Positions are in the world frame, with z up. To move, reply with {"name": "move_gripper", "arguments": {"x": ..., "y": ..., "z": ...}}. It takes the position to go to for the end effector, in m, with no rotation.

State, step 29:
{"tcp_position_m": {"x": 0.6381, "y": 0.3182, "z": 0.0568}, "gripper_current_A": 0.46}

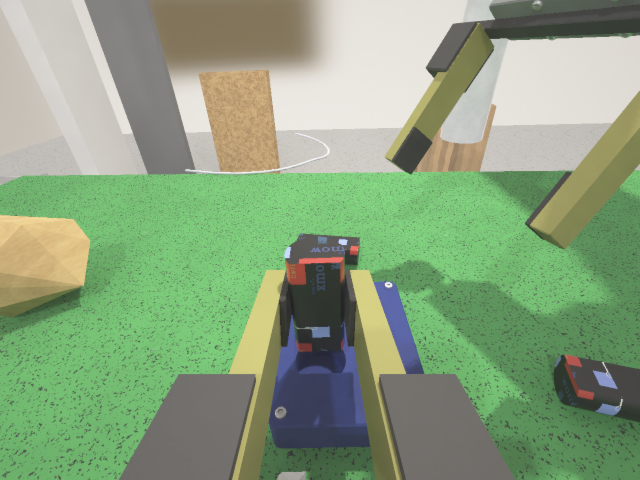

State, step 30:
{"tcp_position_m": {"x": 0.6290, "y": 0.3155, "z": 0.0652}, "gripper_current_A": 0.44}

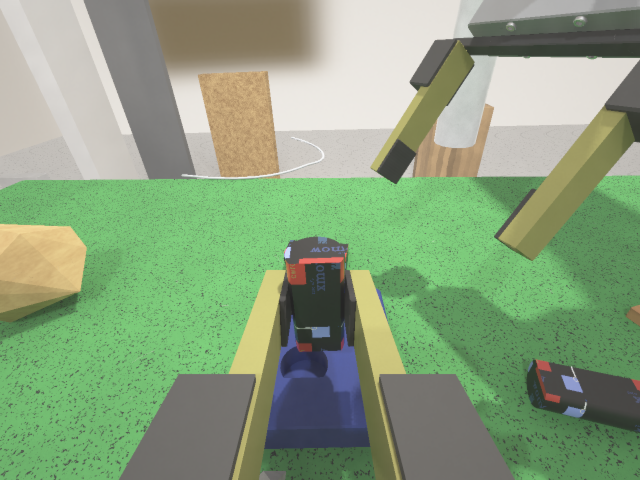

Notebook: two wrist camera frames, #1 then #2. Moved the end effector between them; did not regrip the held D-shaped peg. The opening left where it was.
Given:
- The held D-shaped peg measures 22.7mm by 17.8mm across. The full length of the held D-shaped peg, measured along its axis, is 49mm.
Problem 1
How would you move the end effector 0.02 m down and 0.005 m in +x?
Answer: {"name": "move_gripper", "arguments": {"x": 0.6340, "y": 0.3155, "z": 0.0452}}

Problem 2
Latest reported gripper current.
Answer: 0.44 A
